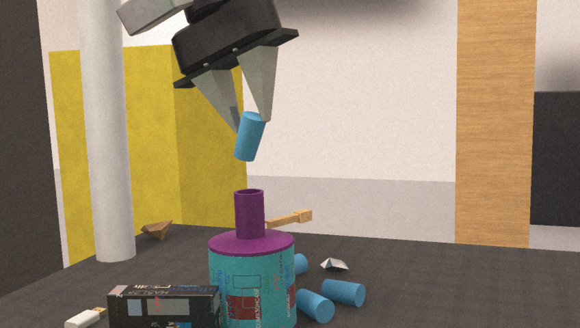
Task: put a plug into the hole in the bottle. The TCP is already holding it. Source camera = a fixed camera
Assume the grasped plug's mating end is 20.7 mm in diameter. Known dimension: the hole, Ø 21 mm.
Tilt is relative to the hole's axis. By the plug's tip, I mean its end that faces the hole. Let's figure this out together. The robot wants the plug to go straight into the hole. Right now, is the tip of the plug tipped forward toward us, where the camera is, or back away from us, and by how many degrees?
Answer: Back away from us, 14.4 degrees.
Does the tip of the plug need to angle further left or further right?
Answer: Further right
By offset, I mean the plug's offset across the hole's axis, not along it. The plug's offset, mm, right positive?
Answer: -2.7 mm
